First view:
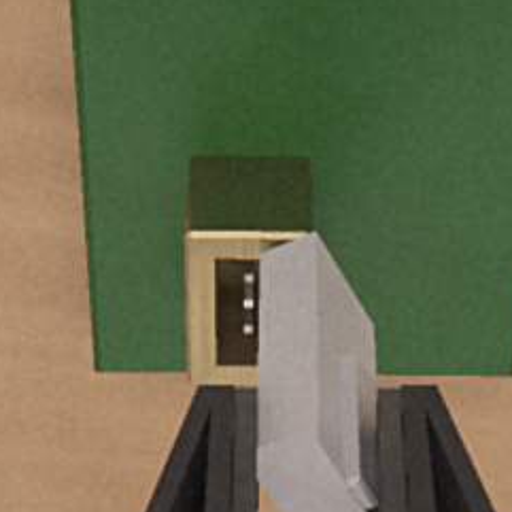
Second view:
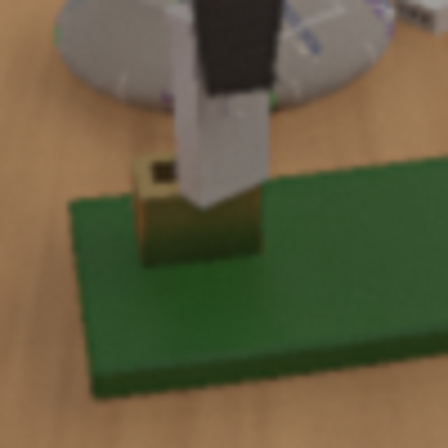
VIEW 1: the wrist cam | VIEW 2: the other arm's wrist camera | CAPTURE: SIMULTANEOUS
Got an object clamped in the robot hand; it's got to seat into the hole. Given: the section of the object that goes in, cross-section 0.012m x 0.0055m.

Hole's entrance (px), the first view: (248, 314)
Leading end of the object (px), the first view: (318, 288)
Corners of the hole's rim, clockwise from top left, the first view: (214, 258), (282, 259), (280, 367), (215, 366)
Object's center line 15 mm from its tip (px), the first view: (319, 395)
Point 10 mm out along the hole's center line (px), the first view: (246, 384)
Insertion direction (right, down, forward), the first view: [0.00, -0.66, 0.75]
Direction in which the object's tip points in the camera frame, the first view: [0.00, -0.65, 0.76]
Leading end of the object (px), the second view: (224, 186)
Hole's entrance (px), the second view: (194, 168)
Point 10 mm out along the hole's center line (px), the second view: (191, 109)
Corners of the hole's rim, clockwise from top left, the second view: (148, 162), (234, 153), (241, 175), (153, 184)
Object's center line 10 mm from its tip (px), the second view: (222, 125)
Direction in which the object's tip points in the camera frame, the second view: [0.07, 0.92, 0.39]
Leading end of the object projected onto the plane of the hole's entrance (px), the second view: (224, 189)
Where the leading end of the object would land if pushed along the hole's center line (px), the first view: (317, 285)
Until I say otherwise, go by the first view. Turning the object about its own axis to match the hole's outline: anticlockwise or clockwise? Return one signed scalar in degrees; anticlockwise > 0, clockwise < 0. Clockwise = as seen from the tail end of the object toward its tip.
-28
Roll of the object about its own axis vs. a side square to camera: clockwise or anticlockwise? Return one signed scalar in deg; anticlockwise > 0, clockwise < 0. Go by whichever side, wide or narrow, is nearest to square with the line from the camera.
26
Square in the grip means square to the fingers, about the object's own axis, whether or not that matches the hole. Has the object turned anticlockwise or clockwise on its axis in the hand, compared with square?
Anticlockwise
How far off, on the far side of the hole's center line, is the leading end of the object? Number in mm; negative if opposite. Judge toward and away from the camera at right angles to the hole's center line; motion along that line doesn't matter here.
-3.3
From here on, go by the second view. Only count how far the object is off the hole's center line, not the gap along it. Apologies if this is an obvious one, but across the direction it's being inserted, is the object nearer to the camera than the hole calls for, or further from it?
nearer
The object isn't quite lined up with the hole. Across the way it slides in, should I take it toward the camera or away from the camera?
away
